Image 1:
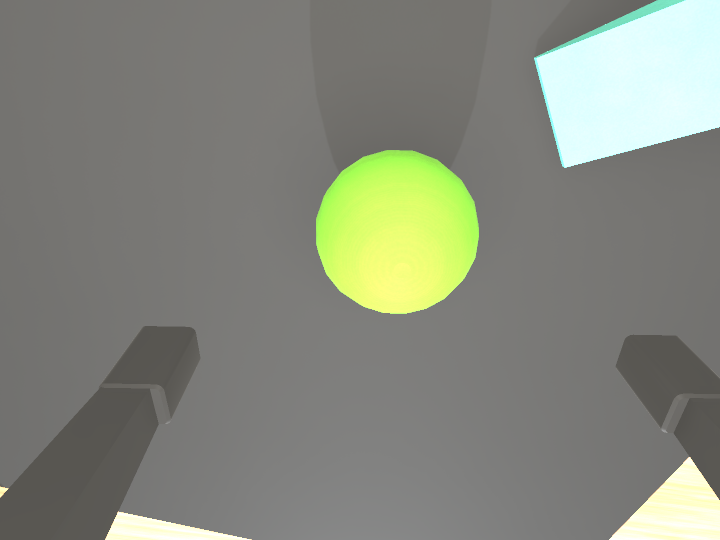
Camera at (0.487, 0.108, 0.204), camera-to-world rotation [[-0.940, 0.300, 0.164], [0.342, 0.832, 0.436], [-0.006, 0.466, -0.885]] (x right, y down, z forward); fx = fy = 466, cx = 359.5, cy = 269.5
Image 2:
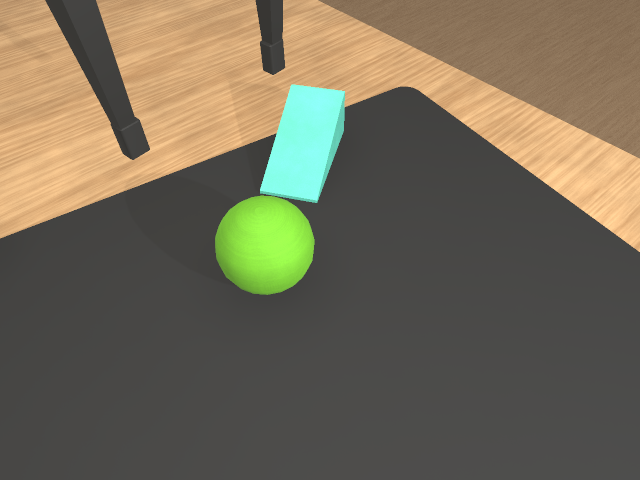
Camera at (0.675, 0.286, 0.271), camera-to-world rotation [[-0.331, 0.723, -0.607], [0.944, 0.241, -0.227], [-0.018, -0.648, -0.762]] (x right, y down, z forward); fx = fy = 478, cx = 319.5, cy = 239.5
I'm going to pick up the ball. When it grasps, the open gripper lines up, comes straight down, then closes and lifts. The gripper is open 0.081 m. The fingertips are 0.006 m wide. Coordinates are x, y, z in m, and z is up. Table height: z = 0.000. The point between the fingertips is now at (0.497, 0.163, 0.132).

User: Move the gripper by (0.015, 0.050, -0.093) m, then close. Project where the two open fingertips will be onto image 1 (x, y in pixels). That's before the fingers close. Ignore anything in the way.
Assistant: (295, 309) and (487, 312)

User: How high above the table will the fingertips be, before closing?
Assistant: 0.038 m

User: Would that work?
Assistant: No
